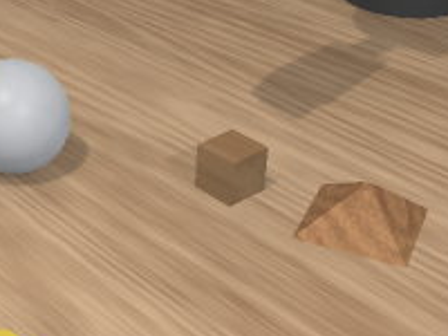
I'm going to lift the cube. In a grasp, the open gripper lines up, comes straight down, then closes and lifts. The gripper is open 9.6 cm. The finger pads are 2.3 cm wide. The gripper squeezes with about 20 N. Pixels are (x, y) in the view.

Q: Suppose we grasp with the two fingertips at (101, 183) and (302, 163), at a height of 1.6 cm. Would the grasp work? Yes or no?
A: Yes
